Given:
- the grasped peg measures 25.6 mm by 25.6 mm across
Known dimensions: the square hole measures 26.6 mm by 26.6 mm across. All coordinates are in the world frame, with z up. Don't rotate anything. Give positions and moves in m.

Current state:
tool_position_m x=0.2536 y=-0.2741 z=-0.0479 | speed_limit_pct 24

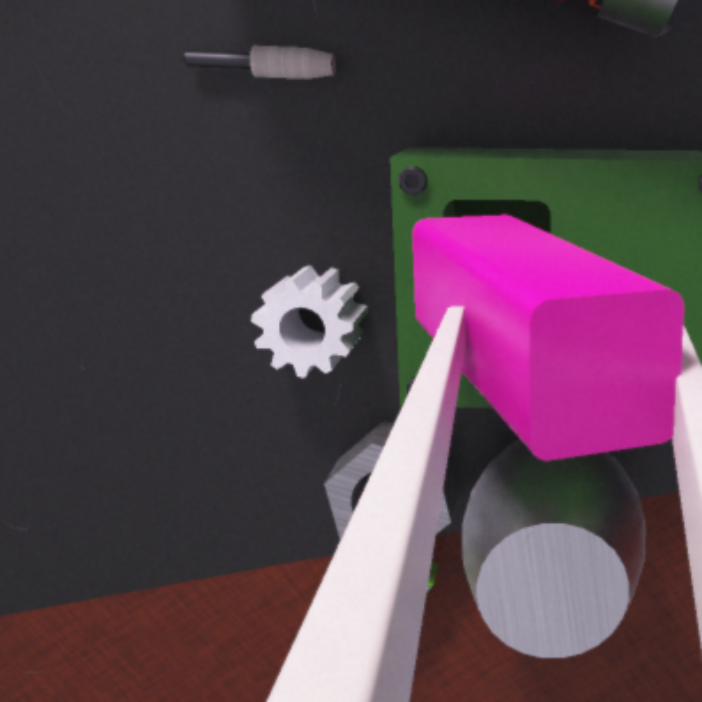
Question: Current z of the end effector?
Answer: -0.0479
